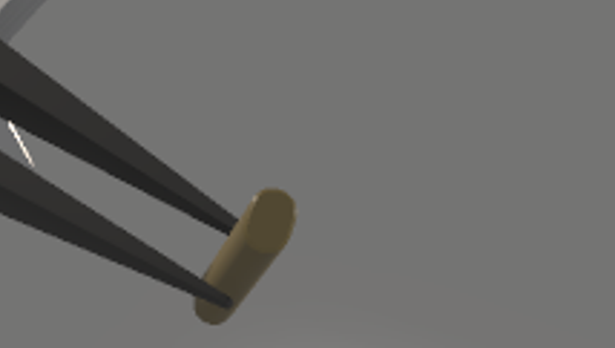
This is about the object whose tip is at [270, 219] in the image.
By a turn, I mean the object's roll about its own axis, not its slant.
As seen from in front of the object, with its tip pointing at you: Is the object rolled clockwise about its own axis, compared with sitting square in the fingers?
no
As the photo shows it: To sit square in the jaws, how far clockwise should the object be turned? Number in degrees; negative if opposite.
+18
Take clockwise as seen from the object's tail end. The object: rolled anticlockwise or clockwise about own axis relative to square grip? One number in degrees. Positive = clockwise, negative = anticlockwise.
+18
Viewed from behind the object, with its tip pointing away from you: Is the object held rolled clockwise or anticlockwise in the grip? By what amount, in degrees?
clockwise, 18 degrees
